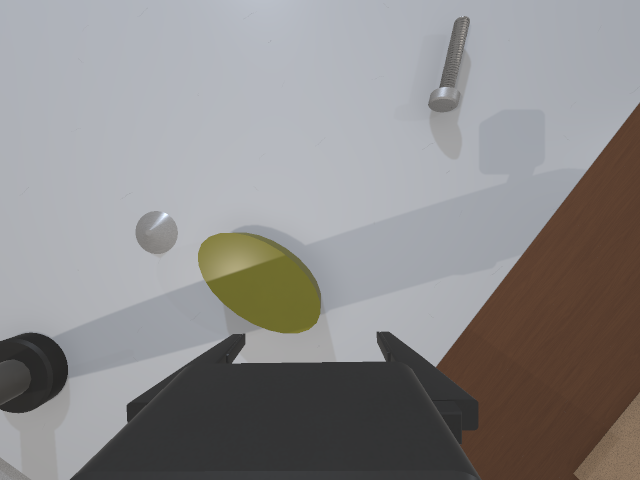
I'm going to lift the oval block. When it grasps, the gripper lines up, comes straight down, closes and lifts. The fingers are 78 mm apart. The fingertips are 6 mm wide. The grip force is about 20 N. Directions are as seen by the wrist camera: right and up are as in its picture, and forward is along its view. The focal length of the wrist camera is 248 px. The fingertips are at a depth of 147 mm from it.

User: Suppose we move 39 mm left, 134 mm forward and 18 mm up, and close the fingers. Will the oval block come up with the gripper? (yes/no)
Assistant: no

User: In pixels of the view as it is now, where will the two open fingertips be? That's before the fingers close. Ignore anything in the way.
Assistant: (246, 275) and (315, 274)

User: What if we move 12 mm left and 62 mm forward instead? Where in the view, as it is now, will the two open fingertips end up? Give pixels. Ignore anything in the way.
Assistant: (253, 309) and (345, 307)

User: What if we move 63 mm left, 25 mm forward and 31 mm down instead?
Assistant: (166, 367) and (277, 366)
